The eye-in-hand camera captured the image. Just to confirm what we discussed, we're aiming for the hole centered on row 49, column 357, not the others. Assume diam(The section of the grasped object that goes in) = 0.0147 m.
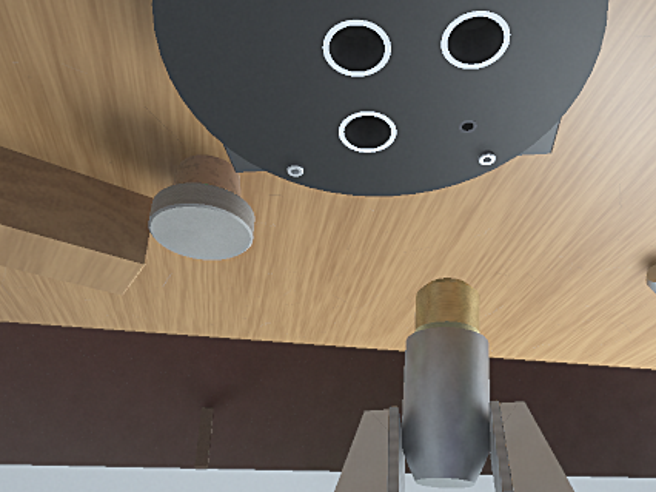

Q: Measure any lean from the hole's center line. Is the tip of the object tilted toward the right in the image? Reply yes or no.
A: yes
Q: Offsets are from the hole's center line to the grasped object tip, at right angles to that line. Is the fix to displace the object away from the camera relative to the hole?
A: No
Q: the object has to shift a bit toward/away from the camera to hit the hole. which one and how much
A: toward, 10 mm
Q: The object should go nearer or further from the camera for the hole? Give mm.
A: Nearer, 10 mm.
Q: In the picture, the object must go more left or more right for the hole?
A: More left
